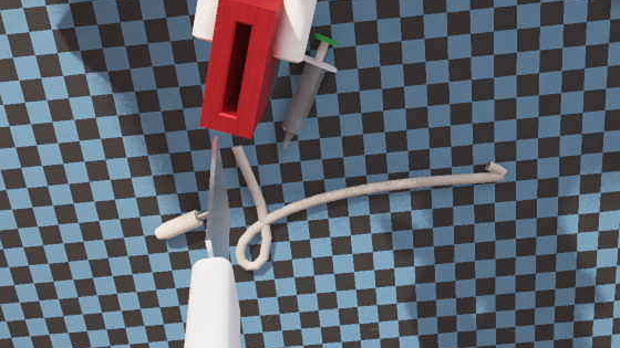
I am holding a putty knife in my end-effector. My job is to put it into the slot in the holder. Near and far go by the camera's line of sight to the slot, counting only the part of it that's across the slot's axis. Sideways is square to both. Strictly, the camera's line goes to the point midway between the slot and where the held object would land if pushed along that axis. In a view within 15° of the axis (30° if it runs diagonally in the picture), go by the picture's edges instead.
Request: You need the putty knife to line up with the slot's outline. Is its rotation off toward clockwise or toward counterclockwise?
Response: It's off toward counterclockwise.

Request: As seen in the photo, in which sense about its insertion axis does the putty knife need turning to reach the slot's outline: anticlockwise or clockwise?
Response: clockwise

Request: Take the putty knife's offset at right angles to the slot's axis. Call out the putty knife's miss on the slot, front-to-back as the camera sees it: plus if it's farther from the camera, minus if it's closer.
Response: +23.6 mm

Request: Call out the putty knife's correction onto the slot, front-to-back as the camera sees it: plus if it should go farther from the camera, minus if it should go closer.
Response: -23.6 mm

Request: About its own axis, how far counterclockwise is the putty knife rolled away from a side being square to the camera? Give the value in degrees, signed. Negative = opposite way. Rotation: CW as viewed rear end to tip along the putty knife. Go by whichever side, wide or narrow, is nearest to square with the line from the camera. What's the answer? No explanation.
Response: 11
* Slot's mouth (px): (235, 71)
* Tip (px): (222, 168)
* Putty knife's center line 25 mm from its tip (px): (220, 209)
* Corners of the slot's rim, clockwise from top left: (235, 22), (251, 26), (235, 117), (220, 113)
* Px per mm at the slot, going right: 3.2
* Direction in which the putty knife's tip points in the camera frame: [-0.12, -0.51, 0.85]
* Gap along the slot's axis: 17.9 mm
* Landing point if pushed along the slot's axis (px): (233, 147)
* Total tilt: 11 degrees
